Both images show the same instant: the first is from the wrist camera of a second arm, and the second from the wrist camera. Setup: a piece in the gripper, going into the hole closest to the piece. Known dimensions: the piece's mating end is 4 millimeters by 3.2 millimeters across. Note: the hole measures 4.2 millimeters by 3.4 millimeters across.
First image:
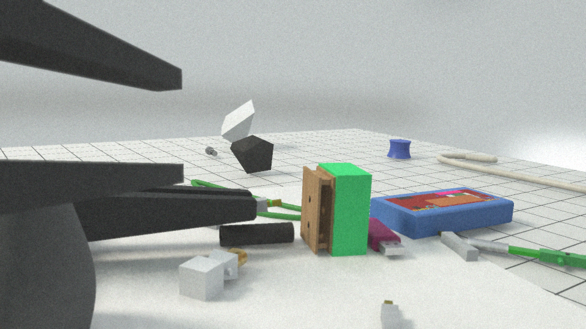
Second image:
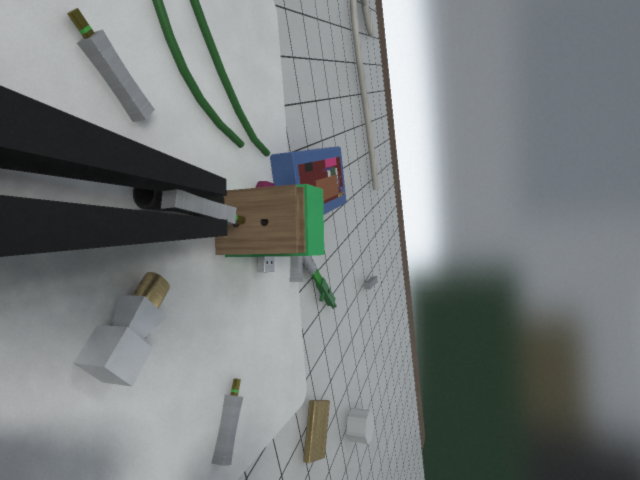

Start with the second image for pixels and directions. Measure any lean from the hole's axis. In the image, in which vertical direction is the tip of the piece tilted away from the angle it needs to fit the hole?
Down
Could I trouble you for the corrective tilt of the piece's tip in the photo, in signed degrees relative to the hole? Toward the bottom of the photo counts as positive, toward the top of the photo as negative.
-7°
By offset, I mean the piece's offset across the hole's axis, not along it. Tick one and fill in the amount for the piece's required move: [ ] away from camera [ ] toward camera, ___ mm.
Toward camera, 1.3 mm
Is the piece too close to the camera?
No.
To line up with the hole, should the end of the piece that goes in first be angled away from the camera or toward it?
away
